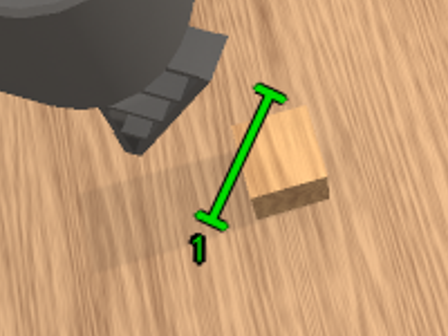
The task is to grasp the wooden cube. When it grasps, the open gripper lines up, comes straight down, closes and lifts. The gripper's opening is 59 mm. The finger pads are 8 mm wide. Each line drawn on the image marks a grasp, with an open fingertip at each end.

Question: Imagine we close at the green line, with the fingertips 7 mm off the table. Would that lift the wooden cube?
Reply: No
